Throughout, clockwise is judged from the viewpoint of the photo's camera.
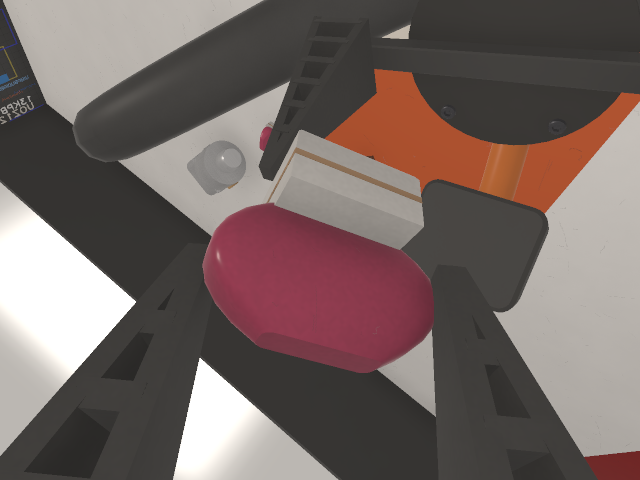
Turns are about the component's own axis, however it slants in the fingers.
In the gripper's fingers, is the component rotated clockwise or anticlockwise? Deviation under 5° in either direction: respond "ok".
Clockwise
